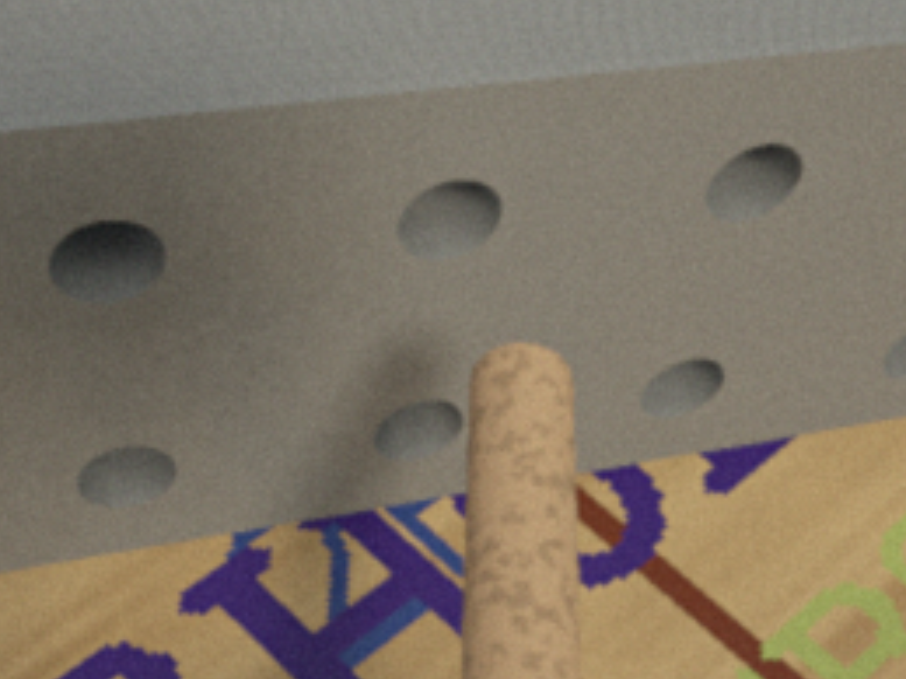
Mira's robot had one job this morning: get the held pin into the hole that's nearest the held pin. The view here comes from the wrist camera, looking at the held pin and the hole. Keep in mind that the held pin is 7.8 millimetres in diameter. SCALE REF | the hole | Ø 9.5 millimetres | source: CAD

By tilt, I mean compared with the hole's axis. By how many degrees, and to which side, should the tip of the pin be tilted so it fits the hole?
15° to the left
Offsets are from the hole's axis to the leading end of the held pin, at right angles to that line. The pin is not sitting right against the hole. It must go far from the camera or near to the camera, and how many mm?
Far from the camera, by 7.0 mm.
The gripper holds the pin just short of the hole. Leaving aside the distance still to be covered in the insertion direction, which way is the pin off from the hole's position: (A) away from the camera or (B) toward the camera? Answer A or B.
B
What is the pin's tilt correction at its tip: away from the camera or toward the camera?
The tip needs 13° toward the camera.
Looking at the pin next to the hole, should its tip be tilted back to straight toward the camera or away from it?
Its tip should be tilted back toward the camera.
